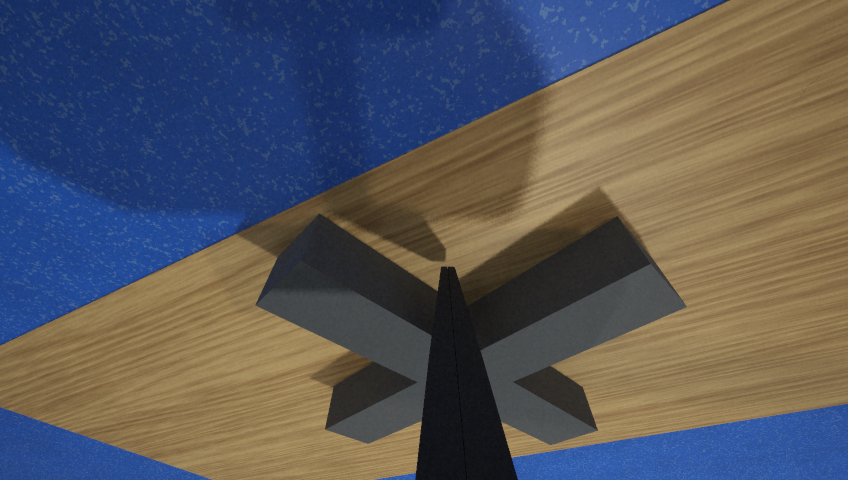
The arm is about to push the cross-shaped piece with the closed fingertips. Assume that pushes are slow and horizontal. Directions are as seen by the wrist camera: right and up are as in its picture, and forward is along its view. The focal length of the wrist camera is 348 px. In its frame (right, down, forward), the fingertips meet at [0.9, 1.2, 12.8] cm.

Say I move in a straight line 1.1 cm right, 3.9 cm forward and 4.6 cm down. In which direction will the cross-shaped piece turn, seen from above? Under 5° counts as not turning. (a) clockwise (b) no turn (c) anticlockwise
b

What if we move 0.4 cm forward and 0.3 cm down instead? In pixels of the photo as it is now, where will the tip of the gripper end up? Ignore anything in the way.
[446, 277]
